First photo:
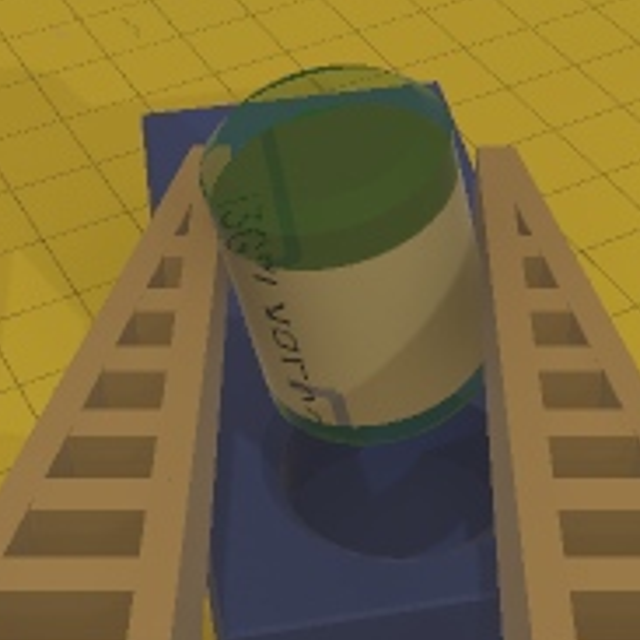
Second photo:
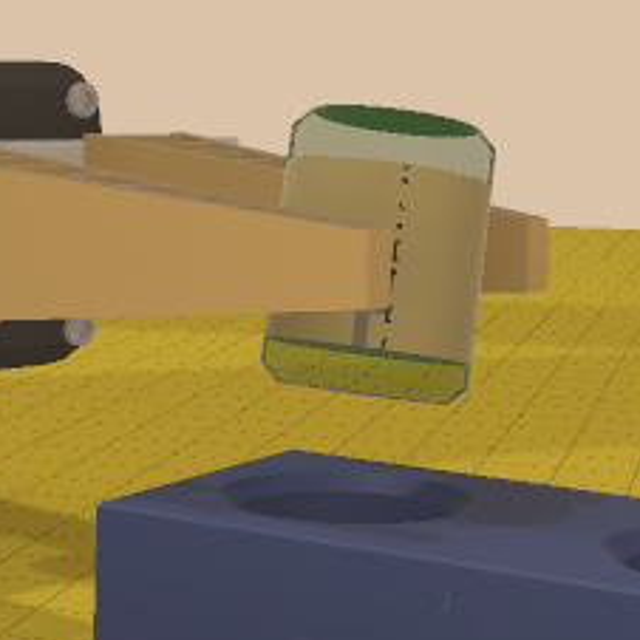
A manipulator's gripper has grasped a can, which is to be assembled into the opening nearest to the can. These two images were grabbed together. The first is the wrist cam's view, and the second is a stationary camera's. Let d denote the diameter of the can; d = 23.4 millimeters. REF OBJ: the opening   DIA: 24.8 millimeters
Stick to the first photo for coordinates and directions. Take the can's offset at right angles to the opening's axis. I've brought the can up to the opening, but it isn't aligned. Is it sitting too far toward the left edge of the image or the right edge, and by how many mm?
The left edge, 1.5 mm

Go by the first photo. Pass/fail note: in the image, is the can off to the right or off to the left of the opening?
Off to the left

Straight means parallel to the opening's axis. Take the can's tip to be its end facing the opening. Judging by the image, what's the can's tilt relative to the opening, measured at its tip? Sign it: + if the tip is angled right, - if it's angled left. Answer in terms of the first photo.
11.5°

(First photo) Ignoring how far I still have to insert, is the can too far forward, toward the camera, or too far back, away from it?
It's too far back.

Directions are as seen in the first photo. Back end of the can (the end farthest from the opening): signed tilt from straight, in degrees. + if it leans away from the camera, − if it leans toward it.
-2.4°

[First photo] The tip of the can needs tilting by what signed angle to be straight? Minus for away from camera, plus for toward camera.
+2.4°

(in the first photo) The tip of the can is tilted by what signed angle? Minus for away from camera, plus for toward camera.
-2.4°
